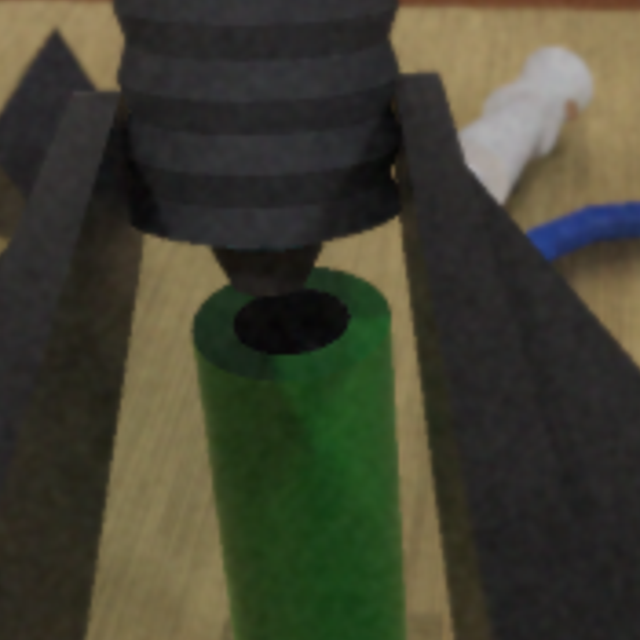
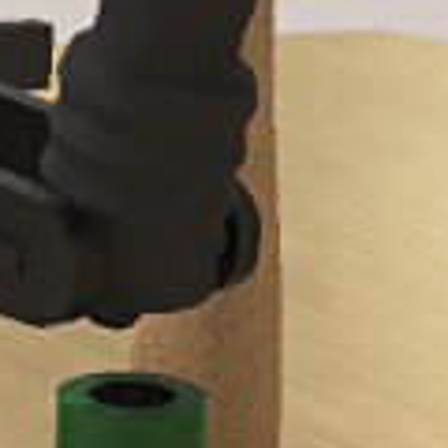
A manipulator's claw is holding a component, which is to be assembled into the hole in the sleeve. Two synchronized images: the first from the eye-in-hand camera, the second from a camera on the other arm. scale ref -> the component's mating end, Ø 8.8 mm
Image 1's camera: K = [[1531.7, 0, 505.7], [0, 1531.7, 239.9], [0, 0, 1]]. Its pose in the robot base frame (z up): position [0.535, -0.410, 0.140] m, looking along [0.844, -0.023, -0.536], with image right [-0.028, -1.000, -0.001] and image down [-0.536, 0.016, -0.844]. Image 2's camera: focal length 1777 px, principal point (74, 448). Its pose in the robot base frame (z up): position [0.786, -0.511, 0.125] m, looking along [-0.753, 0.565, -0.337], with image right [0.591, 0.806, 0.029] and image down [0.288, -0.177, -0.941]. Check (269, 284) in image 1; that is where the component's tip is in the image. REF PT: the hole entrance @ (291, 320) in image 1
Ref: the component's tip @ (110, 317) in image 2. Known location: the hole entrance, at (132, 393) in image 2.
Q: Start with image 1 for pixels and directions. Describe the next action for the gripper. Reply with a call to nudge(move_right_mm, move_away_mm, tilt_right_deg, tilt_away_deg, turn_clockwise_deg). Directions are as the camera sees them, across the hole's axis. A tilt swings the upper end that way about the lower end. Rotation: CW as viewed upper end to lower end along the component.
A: nudge(1.5, 5.2, -3, -15, 0)
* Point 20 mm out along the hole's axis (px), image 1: (272, 108)
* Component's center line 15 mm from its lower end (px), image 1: (261, 96)
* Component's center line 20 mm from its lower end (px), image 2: (144, 151)
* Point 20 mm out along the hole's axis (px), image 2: (139, 214)
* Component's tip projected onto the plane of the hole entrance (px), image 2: (108, 380)
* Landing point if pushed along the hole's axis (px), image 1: (276, 359)

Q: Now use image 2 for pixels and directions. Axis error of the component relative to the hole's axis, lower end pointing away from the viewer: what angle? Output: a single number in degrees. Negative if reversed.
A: 12

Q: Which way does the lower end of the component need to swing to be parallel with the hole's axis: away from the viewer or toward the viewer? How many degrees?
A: 12° toward
